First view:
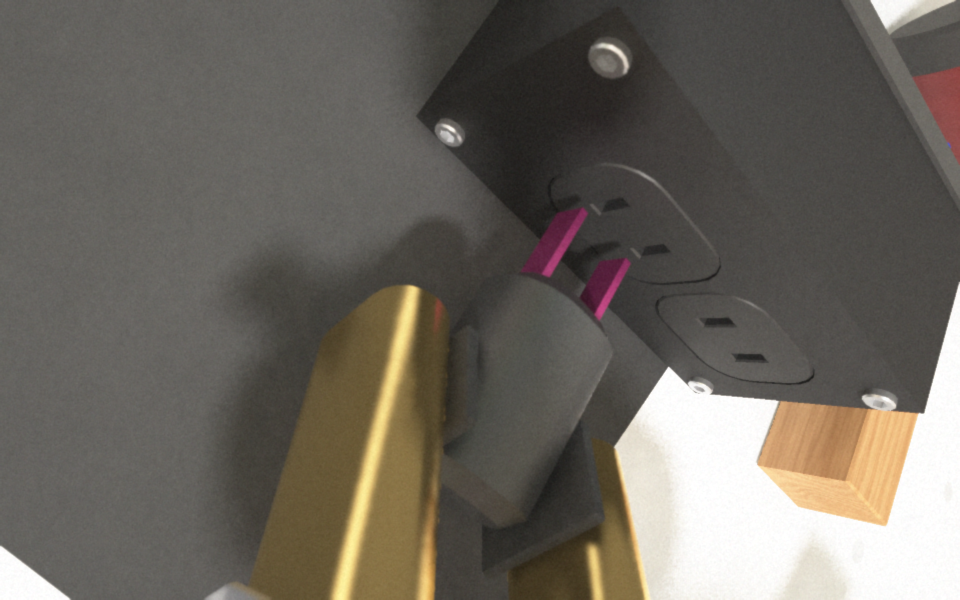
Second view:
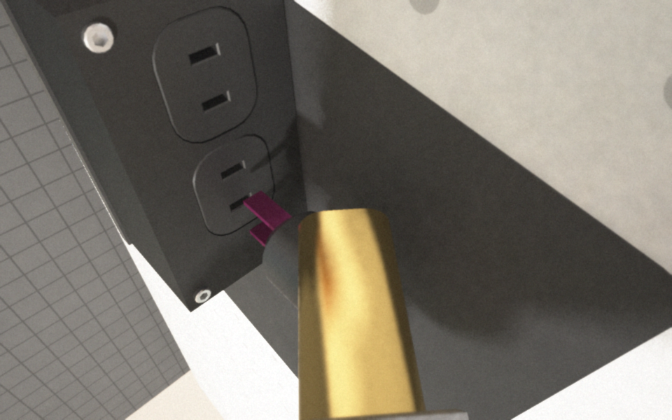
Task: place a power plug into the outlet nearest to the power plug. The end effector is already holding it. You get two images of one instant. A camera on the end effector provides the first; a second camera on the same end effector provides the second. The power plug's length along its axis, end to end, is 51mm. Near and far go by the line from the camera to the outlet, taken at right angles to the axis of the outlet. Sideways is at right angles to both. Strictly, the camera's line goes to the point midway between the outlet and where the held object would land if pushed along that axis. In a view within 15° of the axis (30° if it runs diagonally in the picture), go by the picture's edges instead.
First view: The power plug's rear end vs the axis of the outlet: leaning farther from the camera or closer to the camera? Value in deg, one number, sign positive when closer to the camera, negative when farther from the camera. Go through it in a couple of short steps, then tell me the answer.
Leading end at (595,236)
50 mm back along its center line: (445,491)
If it were straight, that would be at (455,499)
The difference has a component of 1.3 px closer to the camera
At about 0.78 px/mm, that's 1.3 / 0.78 = 1.7 mm
Its rear end leans asin(1.7 / 50) = 2° that way, so its leading end points farther from the camera
Answer: 2
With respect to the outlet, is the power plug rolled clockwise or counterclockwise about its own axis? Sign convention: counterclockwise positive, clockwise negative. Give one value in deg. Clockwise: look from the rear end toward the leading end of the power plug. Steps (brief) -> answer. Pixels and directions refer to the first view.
Across its leading end, its midline runs from (570,208) to (618,263)
Matched to the outlet, that would run from (570,208) to (618,263)
So it's rolled about 0°
Answer: 0
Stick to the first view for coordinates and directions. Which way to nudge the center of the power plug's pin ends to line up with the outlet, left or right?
right
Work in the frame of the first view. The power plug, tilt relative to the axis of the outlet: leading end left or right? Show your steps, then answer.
Leading end at (595,236)
50 mm back along its center line: (445,491)
If it were straight, that would be at (455,499)
The difference has a component of 11.9 px left
At about 6.89 px/mm, that's 11.9 / 6.89 = 1.7 mm
Its rear end leans asin(1.7 / 50) = 2° that way, so its leading end points right
Answer: right
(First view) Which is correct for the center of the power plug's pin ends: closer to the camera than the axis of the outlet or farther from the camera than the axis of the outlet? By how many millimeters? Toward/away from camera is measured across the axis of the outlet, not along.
closer, 3.2 mm
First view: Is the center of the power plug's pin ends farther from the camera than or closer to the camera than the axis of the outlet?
closer
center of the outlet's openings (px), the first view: (631,229)
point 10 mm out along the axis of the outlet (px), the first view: (609,273)
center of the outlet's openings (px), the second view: (237,187)
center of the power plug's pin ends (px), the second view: (254,211)
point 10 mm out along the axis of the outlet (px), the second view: (257,203)
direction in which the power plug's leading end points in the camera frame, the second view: [-0.68, -0.53, 0.51]
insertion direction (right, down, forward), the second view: [-0.68, -0.49, 0.54]
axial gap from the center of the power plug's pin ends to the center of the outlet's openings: 6.5 mm
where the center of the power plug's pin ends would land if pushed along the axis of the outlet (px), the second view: (242,201)
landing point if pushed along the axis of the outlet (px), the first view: (610,208)
